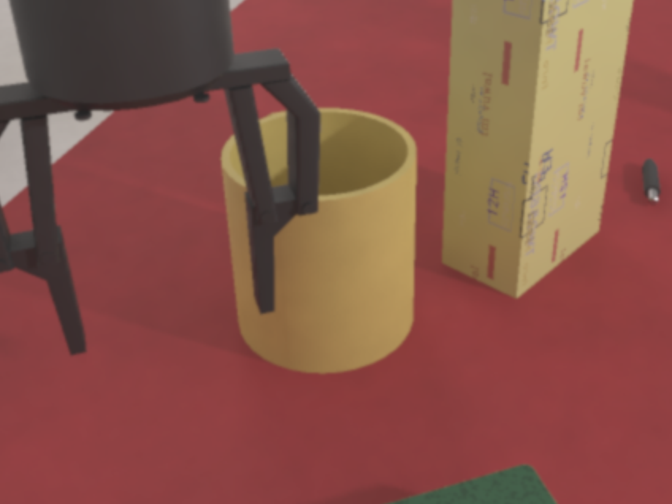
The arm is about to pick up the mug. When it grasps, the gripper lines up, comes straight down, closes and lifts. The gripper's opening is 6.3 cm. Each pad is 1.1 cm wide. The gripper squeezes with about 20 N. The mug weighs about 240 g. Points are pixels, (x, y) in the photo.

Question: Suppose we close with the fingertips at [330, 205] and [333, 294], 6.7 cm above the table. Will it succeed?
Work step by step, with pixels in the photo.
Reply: Way in: clear.
The fingers overlap it by 2.2 cm from their tips.
Width at the pads: 0.3 cm
Once gripped, the pads press on it head-on.
Weight: about 240 g
Center of mass: [319, 242], 4.6 cm horizontally from the middle of where it's gripped
The pads can hold that.
Answer: Yes.
